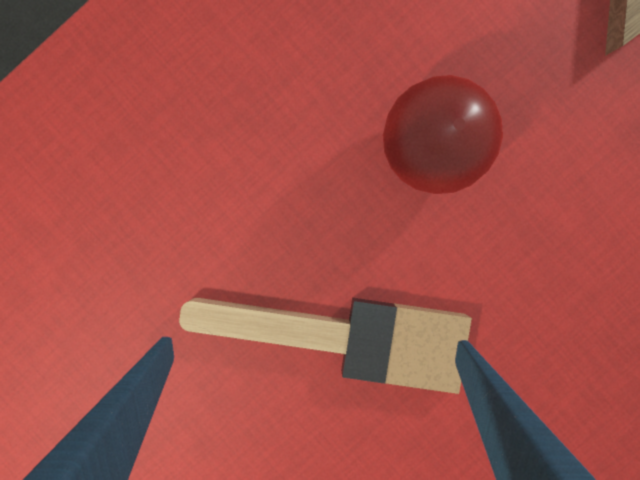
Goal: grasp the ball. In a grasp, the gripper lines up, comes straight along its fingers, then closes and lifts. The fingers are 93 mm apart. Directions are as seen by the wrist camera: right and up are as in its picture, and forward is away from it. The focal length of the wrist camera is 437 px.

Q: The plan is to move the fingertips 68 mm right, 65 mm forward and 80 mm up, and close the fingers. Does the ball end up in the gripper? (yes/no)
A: no

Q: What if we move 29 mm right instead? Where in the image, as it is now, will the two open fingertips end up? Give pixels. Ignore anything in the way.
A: (262, 347) and (544, 351)
